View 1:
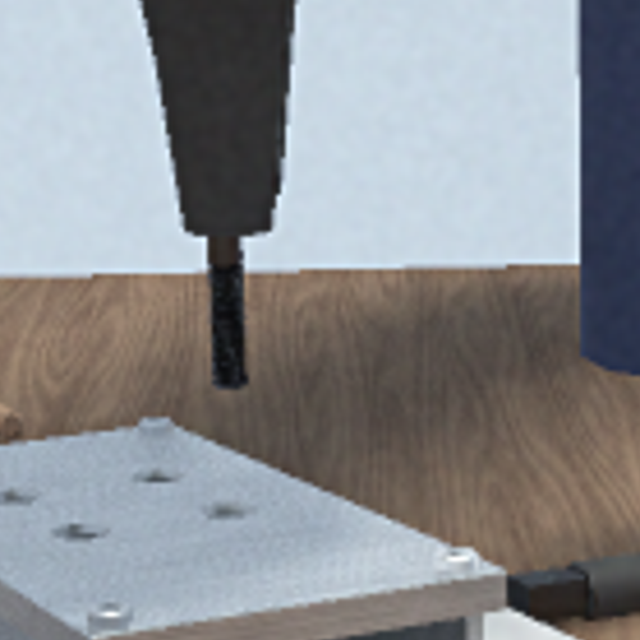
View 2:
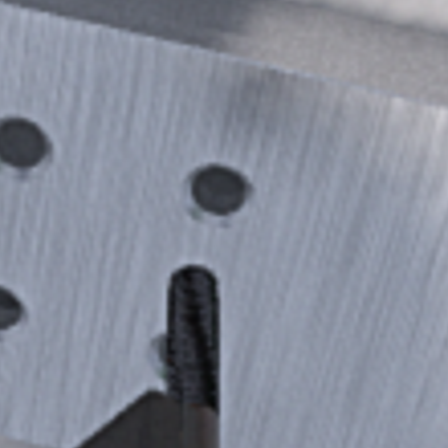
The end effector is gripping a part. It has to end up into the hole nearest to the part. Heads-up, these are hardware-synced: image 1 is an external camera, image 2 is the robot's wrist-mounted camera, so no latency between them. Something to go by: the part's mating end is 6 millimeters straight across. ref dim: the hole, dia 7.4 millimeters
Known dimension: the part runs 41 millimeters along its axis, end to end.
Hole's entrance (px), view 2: (217, 196)
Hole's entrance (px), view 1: (228, 510)
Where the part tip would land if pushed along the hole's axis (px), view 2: (217, 190)
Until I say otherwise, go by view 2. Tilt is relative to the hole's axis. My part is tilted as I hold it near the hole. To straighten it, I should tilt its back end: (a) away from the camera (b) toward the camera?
b
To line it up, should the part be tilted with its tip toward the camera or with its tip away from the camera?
Tilt it 6° with its tip away from the camera.
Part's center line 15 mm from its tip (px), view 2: (192, 376)
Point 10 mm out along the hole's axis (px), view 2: (207, 237)
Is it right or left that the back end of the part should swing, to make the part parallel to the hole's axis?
Left
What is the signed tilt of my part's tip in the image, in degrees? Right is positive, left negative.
-9°
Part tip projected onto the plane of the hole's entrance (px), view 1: (233, 509)
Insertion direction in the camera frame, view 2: [0.14, -0.44, 0.89]
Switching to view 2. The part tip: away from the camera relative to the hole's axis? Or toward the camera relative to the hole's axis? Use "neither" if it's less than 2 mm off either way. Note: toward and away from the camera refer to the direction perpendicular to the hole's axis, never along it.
neither
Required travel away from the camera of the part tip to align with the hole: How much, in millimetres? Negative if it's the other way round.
0.9
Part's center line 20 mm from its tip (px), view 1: (225, 269)
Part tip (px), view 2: (193, 282)
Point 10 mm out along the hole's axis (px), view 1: (227, 451)
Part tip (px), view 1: (230, 384)
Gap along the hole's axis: 21.2 mm
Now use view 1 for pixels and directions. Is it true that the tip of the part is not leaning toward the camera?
Yes
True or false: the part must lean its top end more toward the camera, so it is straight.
False
